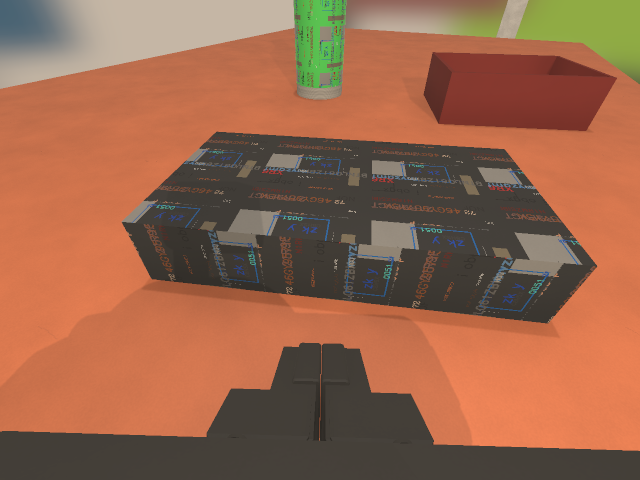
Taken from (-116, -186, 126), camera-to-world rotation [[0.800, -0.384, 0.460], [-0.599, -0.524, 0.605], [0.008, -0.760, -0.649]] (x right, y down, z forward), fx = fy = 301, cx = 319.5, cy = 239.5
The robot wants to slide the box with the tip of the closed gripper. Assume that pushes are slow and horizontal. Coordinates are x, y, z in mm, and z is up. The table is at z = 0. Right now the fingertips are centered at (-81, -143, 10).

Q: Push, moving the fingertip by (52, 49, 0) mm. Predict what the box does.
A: It slides along with almost no turn.
